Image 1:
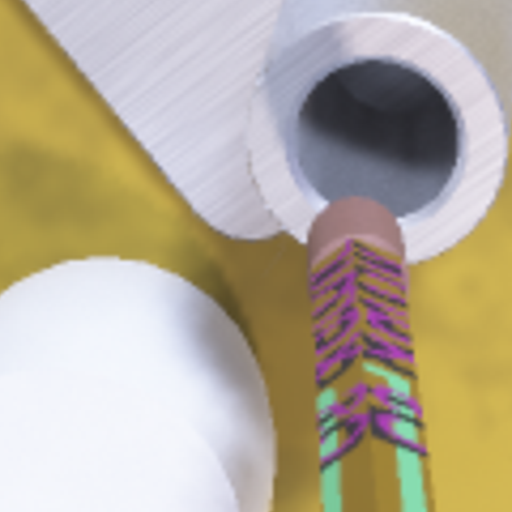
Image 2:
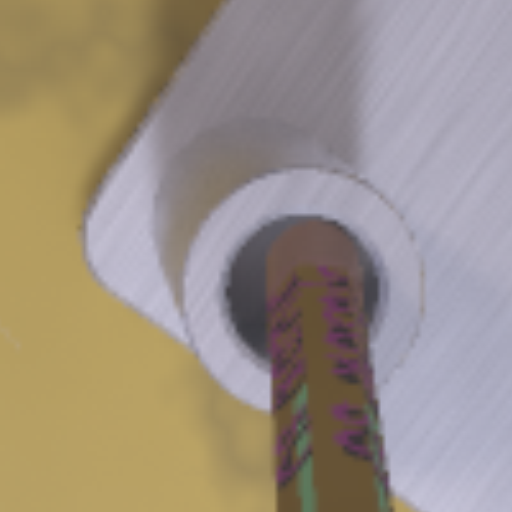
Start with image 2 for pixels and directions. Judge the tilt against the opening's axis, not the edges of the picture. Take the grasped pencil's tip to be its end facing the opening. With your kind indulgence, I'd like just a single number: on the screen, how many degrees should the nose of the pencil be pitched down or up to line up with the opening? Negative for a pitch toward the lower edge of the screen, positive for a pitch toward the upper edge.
-9°

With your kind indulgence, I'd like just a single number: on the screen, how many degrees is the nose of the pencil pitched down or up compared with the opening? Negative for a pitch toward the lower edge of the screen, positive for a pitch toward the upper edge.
+9°

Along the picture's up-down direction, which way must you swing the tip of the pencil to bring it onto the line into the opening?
Downward

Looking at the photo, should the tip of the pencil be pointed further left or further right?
It should be pointed further left.

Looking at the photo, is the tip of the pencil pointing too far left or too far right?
It's pointing too far right.

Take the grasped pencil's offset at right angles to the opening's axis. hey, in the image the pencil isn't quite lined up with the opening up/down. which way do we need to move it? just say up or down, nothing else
down

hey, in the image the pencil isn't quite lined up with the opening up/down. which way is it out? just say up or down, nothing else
up
